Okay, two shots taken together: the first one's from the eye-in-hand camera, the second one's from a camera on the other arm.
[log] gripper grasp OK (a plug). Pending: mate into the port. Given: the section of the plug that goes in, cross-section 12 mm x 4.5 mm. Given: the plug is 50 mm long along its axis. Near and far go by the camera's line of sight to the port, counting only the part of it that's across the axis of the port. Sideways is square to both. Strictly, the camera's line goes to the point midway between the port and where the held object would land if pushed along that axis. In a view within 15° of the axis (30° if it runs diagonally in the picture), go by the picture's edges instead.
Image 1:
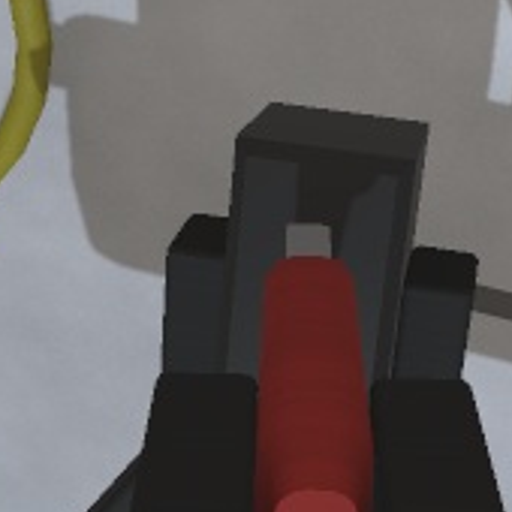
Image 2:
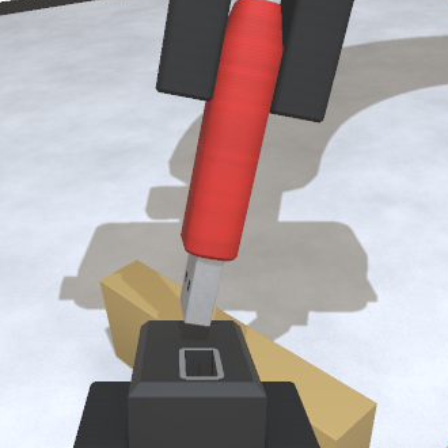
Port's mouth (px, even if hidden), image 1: (306, 372)
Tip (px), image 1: (306, 275)
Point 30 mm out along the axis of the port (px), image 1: (255, 493)
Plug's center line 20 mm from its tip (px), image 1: (308, 361)
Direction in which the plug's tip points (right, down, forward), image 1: [0.00, -0.38, 0.93]
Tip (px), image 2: (194, 313)
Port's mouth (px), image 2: (200, 362)
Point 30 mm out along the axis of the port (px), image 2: (202, 168)
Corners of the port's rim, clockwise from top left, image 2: (184, 349), (212, 349), (218, 377), (185, 377)
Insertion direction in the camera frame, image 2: [0.00, 0.96, 0.27]
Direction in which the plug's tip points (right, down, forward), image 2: [-0.18, 0.92, 0.35]
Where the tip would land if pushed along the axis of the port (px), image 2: (193, 337)
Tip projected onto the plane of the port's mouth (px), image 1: (312, 263)
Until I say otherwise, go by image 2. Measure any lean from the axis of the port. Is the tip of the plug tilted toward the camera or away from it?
away
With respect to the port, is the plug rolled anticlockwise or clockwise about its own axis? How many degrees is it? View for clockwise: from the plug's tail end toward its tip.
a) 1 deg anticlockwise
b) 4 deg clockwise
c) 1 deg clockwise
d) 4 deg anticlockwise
d
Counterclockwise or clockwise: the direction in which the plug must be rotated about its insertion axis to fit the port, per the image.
clockwise
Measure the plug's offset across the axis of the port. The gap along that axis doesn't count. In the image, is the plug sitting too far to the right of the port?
No
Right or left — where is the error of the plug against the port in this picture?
Left
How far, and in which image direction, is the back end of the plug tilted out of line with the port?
10° to the right
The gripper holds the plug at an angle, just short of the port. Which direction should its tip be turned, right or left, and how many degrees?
Right, 10 degrees
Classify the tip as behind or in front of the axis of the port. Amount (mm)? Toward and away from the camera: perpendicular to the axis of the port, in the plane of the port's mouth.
Behind, 13 mm
